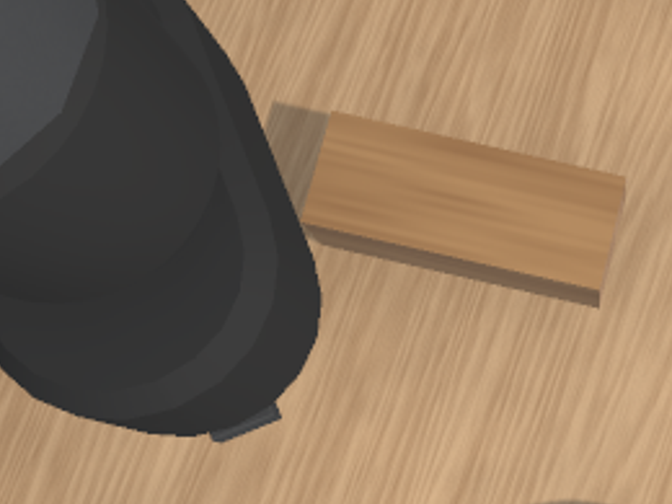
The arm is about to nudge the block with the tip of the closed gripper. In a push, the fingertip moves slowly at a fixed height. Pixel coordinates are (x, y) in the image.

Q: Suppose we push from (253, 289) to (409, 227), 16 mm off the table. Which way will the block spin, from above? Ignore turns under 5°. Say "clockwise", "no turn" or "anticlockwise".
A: clockwise
